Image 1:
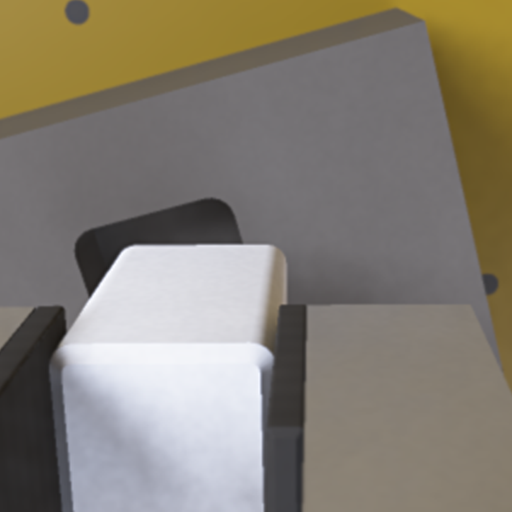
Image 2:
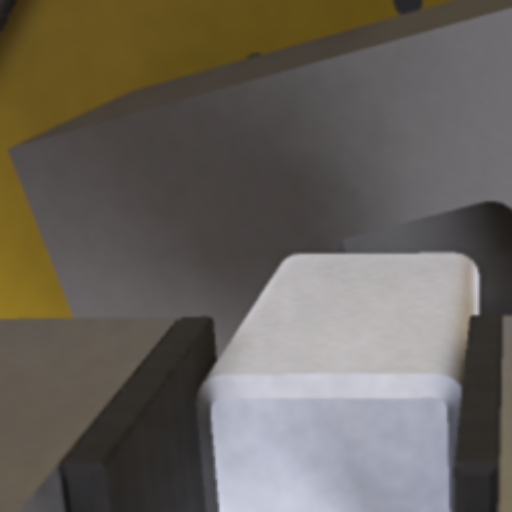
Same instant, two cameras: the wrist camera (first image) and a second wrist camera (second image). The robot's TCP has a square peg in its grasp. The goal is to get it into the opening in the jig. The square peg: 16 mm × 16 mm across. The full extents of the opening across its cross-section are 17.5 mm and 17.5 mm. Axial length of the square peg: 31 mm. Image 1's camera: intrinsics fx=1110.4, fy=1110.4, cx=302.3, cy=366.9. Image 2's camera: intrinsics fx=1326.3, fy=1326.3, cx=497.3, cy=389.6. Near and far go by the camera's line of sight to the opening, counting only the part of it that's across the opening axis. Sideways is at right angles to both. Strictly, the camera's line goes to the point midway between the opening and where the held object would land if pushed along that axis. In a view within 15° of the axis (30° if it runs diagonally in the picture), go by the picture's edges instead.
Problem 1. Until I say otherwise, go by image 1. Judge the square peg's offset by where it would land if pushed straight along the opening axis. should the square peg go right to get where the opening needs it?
no
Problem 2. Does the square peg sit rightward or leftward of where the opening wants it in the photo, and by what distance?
Rightward, 4.2 mm
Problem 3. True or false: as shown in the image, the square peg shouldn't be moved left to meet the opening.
False
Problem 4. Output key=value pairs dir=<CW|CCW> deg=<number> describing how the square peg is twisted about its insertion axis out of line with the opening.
dir=CW deg=15
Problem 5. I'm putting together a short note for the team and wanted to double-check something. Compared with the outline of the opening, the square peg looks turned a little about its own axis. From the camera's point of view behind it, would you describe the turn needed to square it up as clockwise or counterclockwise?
Counterclockwise
